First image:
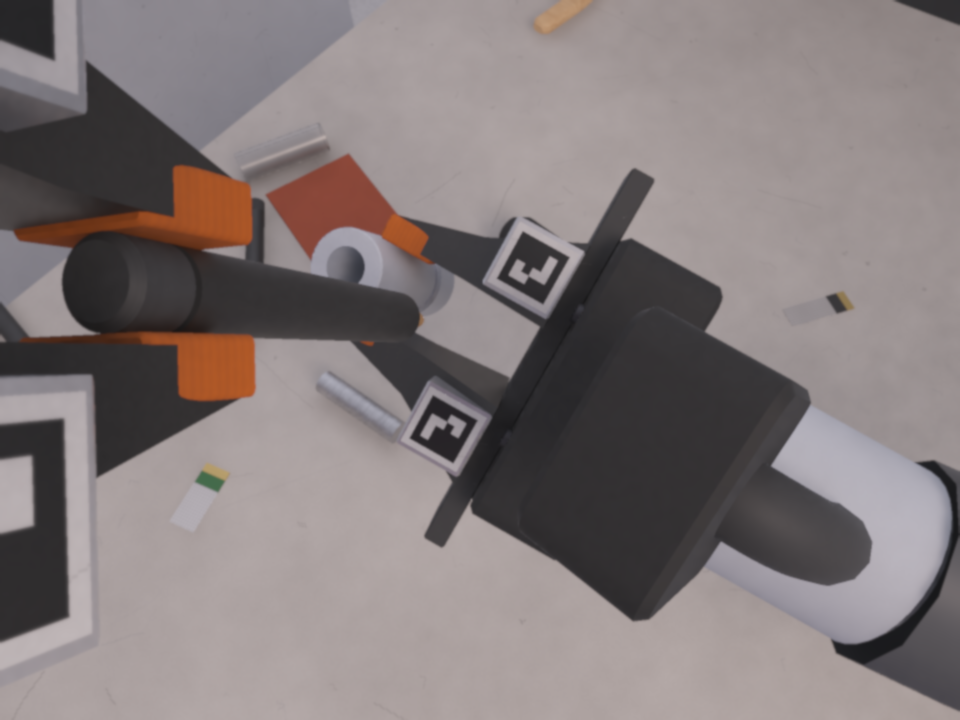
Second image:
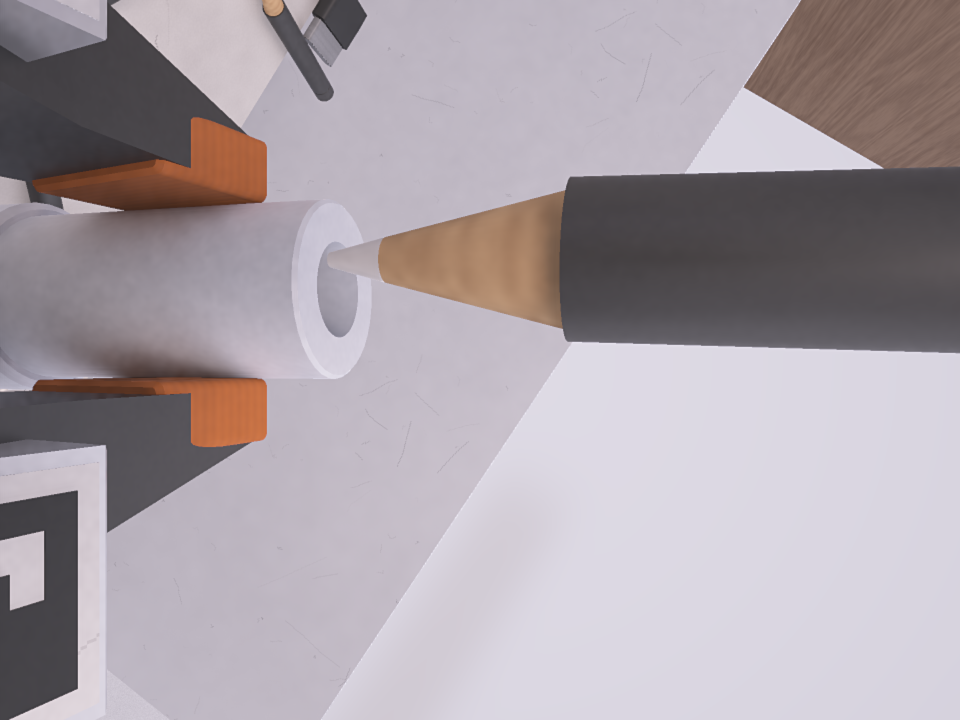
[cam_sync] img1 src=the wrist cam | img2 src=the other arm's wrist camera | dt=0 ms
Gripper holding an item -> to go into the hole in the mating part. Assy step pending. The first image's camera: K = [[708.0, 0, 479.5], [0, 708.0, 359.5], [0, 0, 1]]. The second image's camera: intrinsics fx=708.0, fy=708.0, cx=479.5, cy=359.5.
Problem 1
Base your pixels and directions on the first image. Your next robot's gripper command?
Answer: Move the item 9.7 mm up in the image and 25.6 mm away from the camera. Then slide it straight in.
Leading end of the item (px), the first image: (423, 320)
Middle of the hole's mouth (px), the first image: (345, 267)
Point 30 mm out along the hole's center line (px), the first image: (274, 254)
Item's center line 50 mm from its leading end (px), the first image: (304, 306)
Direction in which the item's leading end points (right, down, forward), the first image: [0.26, -0.01, 0.96]
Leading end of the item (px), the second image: (330, 259)
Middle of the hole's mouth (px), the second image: (338, 289)
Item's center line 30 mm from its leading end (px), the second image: (844, 261)
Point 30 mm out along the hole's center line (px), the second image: (629, 282)
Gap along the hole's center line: 12.2 mm
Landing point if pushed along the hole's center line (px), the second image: (165, 265)
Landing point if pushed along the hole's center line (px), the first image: (442, 321)
